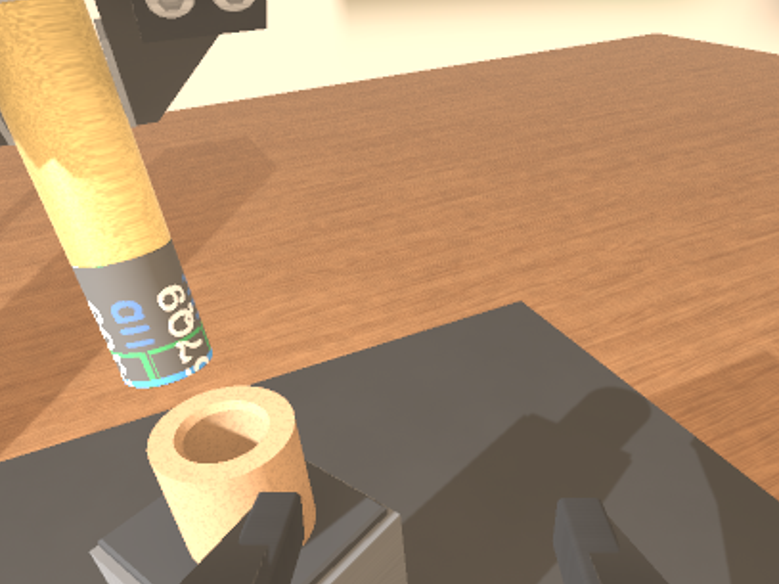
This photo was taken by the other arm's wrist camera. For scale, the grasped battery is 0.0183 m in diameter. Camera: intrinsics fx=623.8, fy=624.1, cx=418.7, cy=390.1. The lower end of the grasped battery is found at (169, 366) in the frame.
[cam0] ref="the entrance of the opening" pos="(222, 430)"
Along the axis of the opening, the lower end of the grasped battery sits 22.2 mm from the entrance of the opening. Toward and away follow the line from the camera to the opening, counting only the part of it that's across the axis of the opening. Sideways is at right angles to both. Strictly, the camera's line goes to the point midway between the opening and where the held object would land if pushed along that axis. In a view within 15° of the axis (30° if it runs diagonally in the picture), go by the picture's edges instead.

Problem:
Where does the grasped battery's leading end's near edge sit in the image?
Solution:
(174, 383)

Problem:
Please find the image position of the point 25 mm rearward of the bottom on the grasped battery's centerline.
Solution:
(122, 251)

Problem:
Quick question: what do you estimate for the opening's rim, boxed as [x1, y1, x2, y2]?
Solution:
[180, 404, 262, 458]

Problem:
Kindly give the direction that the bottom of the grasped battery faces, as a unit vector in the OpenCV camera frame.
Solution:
[0.16, 0.85, 0.50]

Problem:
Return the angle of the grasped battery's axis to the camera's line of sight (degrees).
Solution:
67.9

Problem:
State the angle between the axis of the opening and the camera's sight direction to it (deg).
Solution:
51.7

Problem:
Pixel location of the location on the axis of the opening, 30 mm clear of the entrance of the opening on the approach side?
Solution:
(186, 322)

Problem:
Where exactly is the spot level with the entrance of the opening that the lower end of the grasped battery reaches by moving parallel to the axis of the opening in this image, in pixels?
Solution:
(198, 444)

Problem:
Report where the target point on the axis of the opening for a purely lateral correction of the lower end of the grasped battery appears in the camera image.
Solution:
(196, 352)

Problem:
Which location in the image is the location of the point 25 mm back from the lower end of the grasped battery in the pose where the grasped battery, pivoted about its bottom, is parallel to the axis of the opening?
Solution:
(129, 256)

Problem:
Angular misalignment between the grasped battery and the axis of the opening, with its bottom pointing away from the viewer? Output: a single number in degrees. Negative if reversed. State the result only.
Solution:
-9.6

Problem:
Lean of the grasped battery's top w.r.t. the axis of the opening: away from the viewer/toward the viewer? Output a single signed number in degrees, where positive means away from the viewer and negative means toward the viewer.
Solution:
9.6

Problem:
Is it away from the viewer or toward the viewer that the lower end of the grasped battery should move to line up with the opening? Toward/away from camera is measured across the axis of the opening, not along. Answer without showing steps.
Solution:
away

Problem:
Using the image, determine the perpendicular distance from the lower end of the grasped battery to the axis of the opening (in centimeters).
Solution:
0.65
